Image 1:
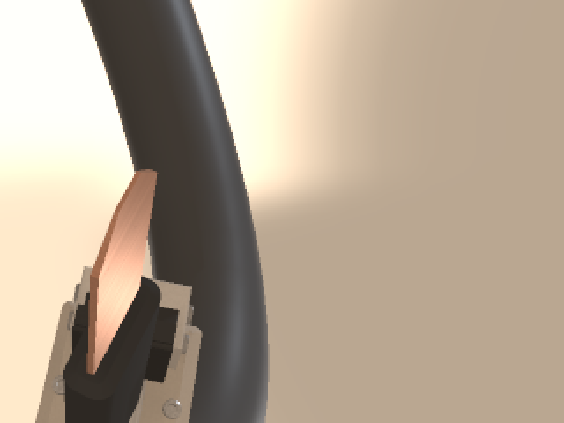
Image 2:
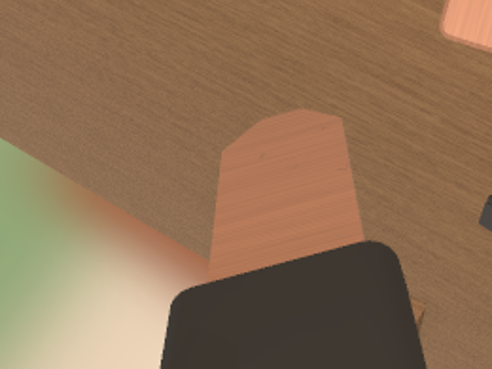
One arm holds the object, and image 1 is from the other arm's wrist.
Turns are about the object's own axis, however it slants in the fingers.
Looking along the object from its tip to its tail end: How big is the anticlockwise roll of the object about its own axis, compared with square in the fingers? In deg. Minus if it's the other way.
-15
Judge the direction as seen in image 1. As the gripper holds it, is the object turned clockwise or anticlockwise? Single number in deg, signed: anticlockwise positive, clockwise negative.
-15
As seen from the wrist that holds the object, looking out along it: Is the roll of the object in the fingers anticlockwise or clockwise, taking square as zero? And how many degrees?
anticlockwise, 15°
